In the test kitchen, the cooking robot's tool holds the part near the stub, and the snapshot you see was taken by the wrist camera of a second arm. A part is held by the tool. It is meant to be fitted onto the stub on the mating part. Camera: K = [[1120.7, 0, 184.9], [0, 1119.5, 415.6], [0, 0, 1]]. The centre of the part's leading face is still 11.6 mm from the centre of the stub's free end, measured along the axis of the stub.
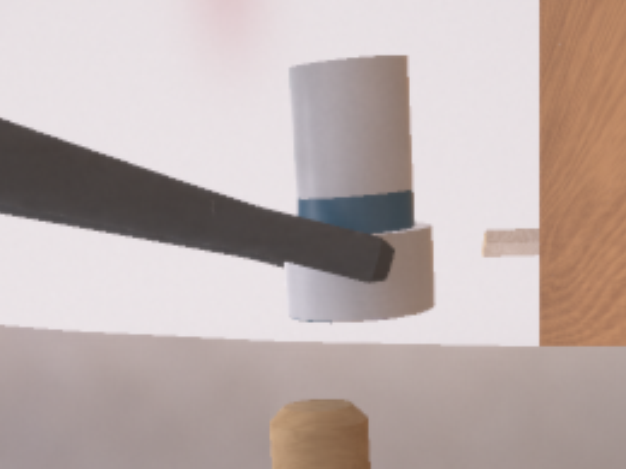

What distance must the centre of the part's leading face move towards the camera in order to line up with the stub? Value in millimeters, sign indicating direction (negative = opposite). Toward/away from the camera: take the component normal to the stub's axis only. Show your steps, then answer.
Leading end at (360, 310), stub at (317, 405)
Gap along the axis ≈ 11.6 mm
Pushed straight on, it lands at (365, 393)
Its miss has a component of 9.5 px farther from the camera
Scale that way ≈ 1.3 px/mm
Offset = 9.5 / 1.3 = 7.3 mm
So: 7.3
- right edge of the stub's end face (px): (351, 403)
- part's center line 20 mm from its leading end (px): (352, 163)
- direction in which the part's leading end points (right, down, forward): [0.09, 0.97, 0.23]
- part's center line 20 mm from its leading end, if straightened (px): (353, 163)
